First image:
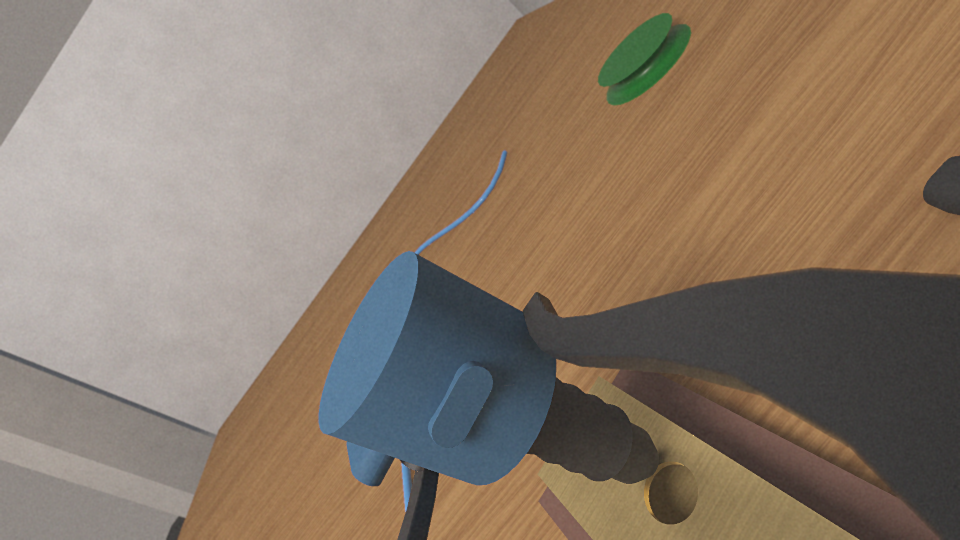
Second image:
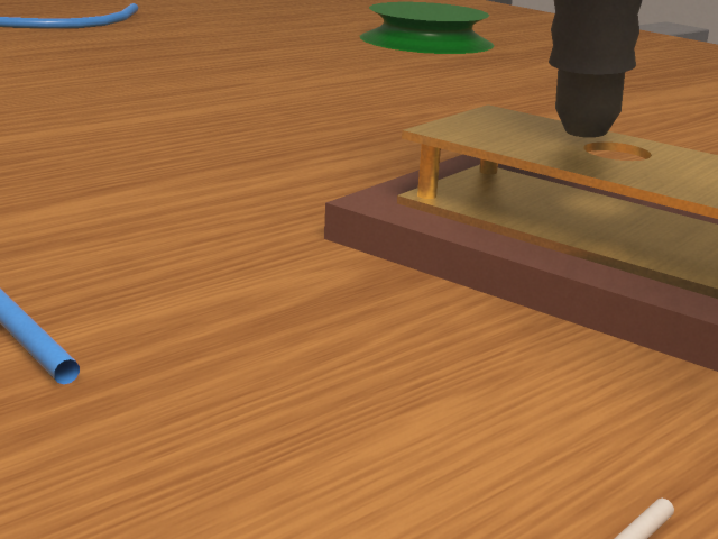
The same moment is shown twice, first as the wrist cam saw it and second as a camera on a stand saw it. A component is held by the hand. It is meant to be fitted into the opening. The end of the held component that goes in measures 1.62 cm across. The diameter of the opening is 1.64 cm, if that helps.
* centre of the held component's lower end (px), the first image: [643, 460]
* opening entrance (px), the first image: [669, 491]
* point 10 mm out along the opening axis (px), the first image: [647, 479]
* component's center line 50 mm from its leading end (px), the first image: [510, 400]
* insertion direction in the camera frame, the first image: [0.75, 0.53, 0.40]
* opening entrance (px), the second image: [617, 151]
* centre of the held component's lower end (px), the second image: [586, 130]
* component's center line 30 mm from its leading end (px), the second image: [596, 10]
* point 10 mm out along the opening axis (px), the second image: [623, 111]
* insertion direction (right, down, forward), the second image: [-0.06, 0.92, 0.38]
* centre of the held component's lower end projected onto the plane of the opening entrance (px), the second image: [584, 140]
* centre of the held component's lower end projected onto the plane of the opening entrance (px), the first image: [649, 463]

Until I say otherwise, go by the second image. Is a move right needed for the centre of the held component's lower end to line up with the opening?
yes

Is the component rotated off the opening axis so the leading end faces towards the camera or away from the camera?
away

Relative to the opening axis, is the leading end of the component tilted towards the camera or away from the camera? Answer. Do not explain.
away

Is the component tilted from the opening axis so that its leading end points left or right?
right

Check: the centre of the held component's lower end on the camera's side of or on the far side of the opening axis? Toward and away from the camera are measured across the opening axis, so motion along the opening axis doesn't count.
far side

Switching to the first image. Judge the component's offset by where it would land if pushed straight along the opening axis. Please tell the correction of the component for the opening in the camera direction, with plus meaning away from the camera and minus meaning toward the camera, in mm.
-9.7 mm

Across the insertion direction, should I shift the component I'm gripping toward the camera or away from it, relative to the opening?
I should shift it toward the camera.

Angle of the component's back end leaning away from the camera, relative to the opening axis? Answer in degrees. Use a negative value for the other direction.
+2

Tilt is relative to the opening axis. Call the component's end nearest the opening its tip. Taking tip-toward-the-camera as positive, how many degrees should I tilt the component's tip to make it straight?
-2 degrees
